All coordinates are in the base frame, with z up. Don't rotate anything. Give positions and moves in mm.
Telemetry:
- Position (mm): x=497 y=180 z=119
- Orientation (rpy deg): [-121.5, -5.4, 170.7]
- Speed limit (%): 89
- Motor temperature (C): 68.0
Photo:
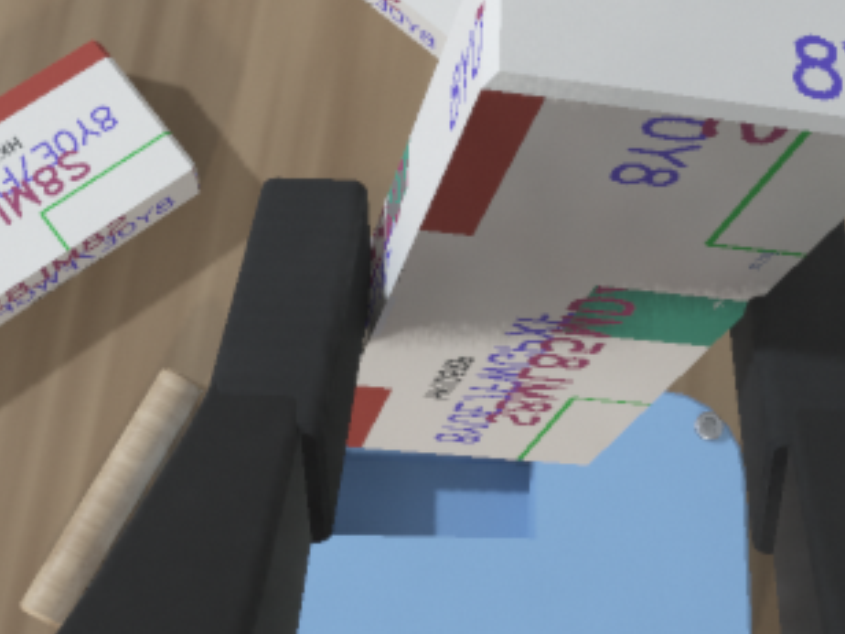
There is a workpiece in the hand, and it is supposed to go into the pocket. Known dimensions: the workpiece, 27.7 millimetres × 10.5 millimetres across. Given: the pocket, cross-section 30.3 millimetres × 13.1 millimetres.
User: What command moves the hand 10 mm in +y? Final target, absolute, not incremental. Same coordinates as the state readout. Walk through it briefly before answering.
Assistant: Now at x=497 y=180 z=119
Move by x=0 y=10 z=0
x: 497 + 0 = 497
y: 180 + 10 = 190
z: 119 + 0 = 119
So: x=497 y=190 z=119
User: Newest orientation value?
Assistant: [-121.5, -5.4, 170.7]
